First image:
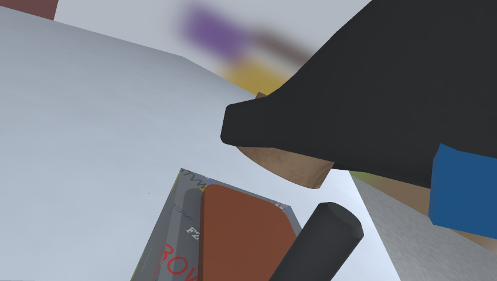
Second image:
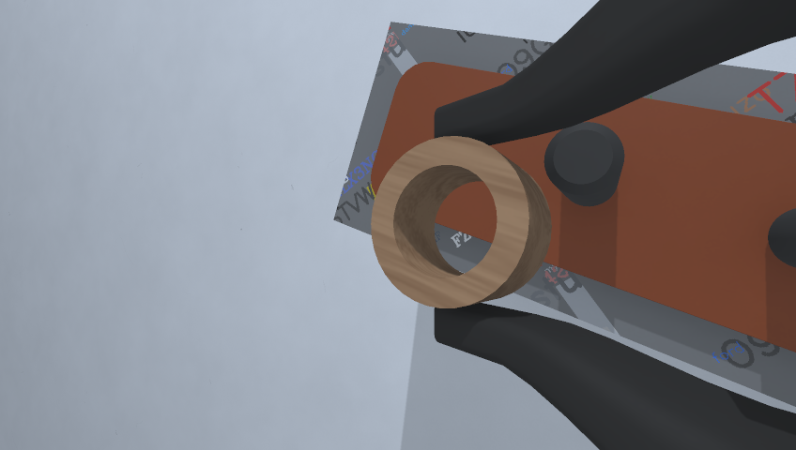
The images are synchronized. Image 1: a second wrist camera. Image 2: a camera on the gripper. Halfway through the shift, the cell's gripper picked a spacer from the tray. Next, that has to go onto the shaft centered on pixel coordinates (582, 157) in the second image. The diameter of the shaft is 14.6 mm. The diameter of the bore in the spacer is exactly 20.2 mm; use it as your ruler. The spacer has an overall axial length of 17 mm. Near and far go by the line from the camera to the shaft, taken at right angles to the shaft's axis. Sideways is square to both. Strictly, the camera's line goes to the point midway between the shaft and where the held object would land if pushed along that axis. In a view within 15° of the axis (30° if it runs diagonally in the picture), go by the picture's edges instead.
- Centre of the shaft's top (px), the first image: (344, 213)
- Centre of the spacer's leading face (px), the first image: (276, 162)
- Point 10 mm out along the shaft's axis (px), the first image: (363, 186)
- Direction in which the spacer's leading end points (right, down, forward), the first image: [-0.45, 0.88, 0.16]
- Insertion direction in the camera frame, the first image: [-0.44, 0.86, 0.27]
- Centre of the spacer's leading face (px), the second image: (476, 228)
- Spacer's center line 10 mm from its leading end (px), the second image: (457, 224)
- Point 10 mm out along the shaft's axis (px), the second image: (579, 147)
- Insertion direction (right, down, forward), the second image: [0.45, 0.02, 0.89]
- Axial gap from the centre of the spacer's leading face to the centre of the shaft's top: 1.8 mm
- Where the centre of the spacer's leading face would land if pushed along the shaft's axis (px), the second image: (479, 228)
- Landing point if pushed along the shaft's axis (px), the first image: (273, 167)
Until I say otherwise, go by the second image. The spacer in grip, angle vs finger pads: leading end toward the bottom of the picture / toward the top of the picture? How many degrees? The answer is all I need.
4° down
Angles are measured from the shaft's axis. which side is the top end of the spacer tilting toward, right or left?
left
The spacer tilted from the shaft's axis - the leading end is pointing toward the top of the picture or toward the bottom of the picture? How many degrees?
3° down
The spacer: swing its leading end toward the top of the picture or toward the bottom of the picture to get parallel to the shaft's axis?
Up
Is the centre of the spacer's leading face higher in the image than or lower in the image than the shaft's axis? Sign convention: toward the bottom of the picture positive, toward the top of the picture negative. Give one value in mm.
13.8
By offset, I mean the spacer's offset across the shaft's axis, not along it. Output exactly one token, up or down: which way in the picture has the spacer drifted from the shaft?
down
